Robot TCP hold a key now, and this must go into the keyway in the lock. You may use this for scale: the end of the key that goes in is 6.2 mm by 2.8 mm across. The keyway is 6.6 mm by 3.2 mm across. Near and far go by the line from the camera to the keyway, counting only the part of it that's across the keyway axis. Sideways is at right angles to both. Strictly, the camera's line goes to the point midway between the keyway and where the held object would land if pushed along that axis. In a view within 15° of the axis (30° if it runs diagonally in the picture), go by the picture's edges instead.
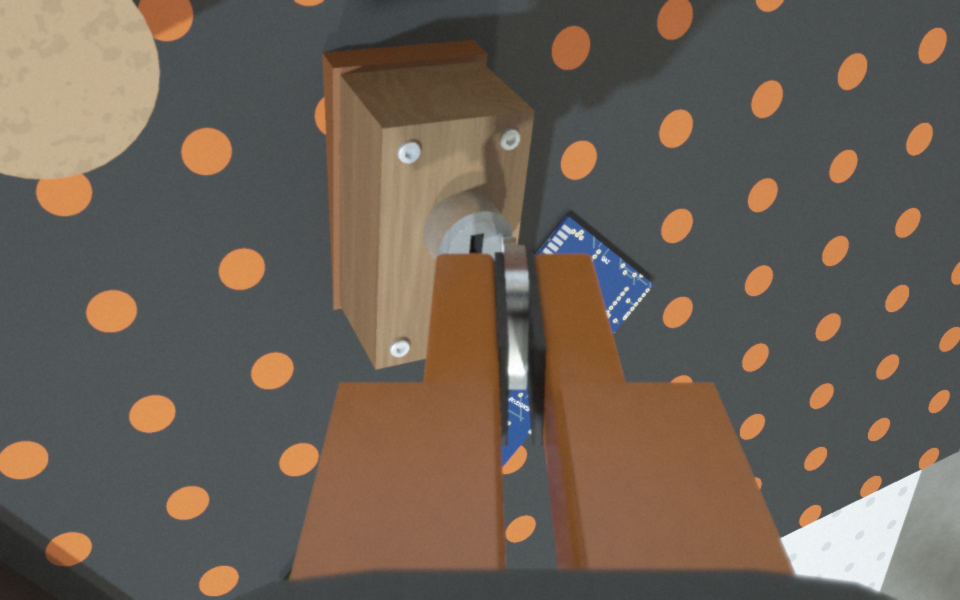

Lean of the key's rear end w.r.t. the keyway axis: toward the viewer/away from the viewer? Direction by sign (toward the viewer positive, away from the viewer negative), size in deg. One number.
24
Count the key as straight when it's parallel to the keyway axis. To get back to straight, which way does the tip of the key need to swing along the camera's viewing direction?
Toward the camera
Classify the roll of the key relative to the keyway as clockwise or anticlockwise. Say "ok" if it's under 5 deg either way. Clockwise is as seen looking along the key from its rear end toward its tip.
ok
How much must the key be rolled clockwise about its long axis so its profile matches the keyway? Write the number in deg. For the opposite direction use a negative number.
3
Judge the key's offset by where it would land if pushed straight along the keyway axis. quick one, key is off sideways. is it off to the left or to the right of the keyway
to the right
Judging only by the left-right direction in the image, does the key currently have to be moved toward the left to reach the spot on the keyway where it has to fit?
Yes
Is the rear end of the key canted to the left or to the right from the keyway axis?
Left
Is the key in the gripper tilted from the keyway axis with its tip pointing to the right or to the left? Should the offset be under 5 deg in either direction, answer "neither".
Right
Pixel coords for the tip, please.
(508, 240)
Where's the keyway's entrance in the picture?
(476, 247)
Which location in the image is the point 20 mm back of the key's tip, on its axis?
(511, 279)
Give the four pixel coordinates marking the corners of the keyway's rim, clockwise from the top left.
(470, 235), (484, 232), (481, 258), (468, 261)
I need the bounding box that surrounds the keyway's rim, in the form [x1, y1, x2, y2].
[468, 232, 484, 261]
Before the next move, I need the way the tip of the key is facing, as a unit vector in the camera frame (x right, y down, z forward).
[0.00, -0.43, 0.90]
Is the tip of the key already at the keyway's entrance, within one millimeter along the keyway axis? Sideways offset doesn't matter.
Yes
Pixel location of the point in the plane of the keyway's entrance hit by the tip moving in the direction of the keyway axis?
(506, 238)
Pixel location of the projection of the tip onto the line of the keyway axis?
(477, 249)
